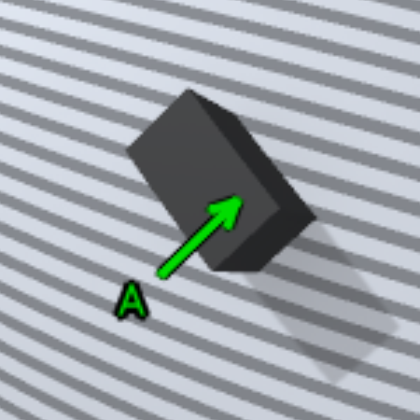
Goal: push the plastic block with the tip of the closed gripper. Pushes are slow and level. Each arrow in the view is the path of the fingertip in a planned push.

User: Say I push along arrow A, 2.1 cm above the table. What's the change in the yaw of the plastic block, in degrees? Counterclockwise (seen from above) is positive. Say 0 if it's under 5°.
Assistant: 43
